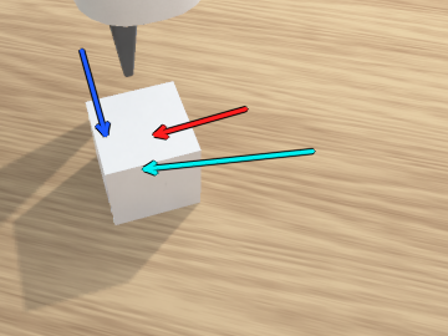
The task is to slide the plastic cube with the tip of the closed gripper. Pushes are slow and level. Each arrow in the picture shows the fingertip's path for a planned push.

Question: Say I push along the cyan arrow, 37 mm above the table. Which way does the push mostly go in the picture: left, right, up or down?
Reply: left

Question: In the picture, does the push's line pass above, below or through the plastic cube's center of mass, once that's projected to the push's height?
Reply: Below it

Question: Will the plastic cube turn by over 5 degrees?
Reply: Yes
